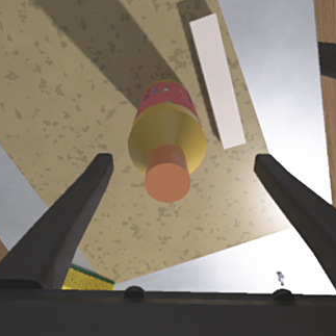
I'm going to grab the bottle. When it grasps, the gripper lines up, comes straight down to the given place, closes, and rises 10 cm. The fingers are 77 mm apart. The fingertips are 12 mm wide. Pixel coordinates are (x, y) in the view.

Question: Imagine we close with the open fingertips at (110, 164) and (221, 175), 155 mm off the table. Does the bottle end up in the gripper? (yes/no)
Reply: yes
